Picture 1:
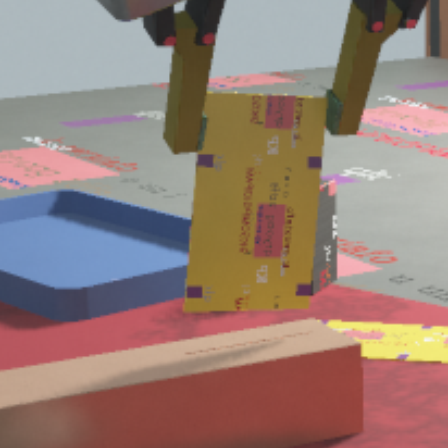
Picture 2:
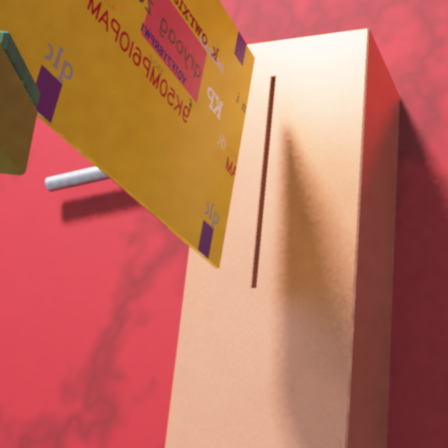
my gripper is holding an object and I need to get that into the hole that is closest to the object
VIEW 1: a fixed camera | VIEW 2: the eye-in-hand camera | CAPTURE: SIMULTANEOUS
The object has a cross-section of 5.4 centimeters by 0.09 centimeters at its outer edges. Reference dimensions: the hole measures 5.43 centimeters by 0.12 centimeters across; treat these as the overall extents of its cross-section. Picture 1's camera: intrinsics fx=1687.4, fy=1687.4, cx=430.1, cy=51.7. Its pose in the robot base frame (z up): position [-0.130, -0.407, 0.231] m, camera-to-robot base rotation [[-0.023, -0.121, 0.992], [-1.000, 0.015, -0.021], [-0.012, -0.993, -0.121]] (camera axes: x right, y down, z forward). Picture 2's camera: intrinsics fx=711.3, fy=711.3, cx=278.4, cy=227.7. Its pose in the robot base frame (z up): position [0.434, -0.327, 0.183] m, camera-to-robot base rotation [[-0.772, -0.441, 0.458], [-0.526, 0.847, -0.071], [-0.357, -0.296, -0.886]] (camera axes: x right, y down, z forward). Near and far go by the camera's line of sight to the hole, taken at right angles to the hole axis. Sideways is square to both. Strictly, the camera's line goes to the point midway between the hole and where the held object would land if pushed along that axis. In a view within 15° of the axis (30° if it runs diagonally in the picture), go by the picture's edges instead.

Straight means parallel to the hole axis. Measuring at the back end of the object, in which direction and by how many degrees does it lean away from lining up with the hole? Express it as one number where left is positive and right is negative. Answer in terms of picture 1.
-6°
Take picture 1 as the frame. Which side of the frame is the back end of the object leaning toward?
Right
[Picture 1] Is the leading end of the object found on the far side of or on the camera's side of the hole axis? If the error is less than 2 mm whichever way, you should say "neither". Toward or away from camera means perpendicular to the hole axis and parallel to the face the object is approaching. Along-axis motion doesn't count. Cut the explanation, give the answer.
neither
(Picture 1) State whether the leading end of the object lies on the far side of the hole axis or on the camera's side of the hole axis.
far side
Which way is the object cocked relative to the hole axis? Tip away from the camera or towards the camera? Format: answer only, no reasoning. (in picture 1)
towards
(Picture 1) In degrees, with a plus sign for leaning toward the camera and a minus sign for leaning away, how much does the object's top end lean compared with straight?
-3°
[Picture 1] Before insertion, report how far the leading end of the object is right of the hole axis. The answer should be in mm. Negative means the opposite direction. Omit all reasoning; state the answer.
-0.5
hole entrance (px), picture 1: (249, 342)
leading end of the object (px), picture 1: (247, 310)
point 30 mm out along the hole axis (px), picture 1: (247, 268)
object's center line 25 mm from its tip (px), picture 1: (253, 247)
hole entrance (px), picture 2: (263, 177)
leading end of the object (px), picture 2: (237, 156)
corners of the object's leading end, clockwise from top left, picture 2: (251, 63), (254, 63), (220, 262), (216, 262)
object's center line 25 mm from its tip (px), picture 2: (185, 93)
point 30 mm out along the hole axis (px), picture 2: (208, 124)
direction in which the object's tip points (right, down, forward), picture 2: [0.35, 0.41, 0.84]
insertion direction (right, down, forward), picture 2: [0.36, 0.30, 0.89]
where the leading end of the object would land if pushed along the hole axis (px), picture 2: (259, 177)
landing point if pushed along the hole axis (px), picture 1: (248, 342)
